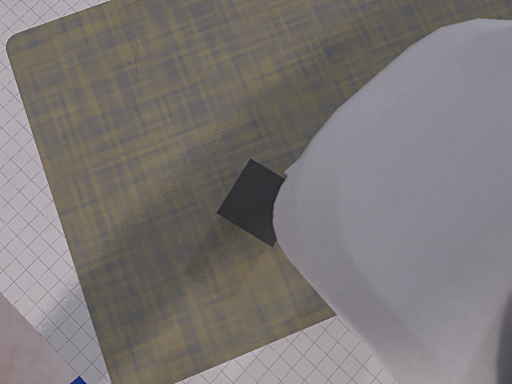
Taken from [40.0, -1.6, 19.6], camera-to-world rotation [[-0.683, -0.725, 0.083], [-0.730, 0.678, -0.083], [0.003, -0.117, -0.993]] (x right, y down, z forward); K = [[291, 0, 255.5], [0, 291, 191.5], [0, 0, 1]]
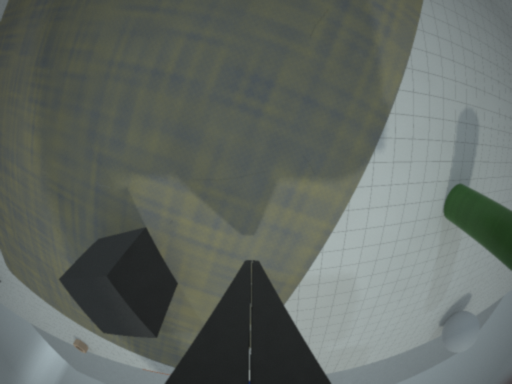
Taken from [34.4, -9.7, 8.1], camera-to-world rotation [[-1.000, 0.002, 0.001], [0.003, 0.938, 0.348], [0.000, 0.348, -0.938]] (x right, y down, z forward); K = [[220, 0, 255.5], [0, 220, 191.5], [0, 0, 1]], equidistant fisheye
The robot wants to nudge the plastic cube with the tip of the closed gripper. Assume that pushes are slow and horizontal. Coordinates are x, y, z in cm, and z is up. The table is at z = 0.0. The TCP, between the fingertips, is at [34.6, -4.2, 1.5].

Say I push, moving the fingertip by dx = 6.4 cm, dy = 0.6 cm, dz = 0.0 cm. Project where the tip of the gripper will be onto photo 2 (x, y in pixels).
[115, 265]

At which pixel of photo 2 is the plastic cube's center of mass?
[121, 283]

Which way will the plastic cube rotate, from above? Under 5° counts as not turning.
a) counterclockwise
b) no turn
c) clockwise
a
